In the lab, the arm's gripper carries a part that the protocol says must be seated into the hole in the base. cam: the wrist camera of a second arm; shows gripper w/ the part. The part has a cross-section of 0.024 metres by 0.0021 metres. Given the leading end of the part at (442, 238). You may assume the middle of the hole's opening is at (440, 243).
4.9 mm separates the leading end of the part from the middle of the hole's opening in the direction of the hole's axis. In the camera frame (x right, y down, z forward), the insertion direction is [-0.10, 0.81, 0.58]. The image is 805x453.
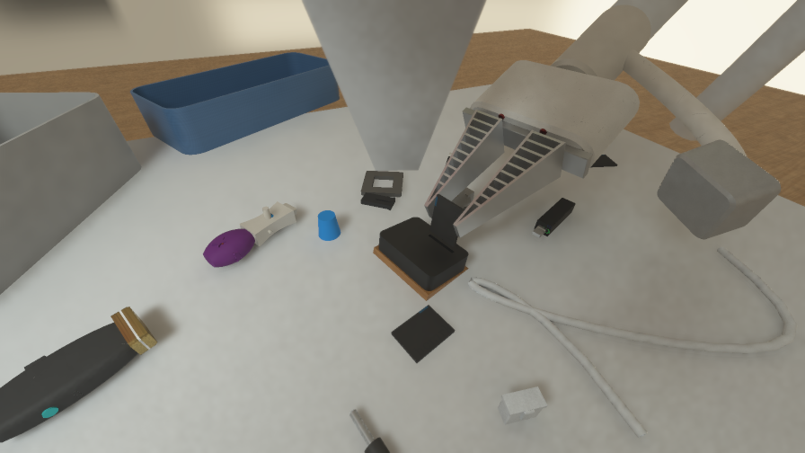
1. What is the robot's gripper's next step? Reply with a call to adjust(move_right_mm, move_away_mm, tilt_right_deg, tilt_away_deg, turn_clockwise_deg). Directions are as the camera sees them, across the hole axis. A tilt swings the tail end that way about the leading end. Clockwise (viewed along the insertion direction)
adjust(0.0, 0.0, 0, 0, 0)
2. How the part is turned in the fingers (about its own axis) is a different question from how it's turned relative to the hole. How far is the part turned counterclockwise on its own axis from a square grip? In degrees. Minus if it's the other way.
0
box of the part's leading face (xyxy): [429, 229, 455, 247]
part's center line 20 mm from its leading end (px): (447, 216)
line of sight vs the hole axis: 52°
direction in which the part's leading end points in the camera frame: [-0.10, 0.81, 0.58]
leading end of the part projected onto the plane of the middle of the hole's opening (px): (440, 243)
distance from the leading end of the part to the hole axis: 0 mm
